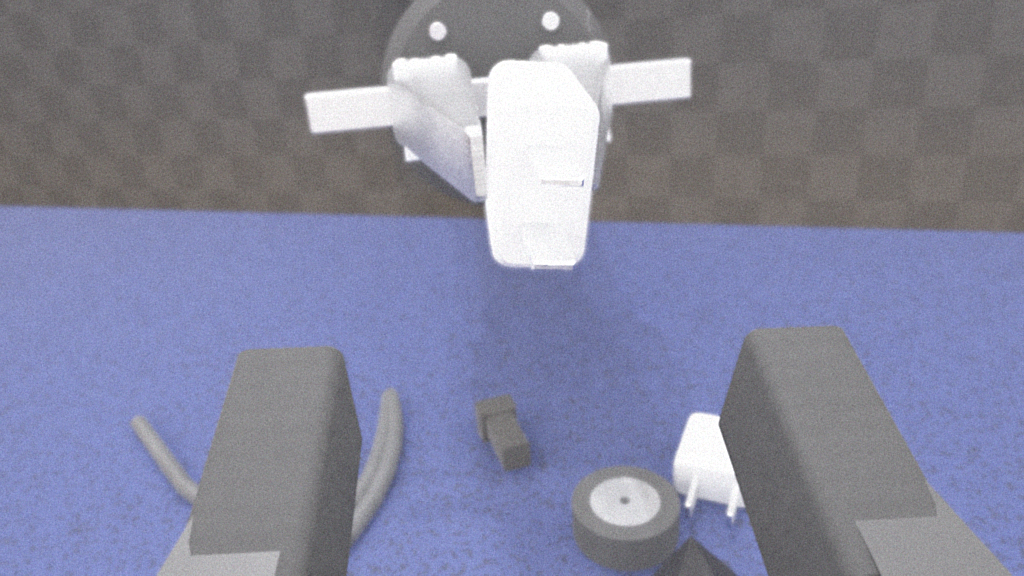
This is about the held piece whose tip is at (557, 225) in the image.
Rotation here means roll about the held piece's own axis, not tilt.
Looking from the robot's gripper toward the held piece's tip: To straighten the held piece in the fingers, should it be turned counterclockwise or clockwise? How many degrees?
clockwise, 8°
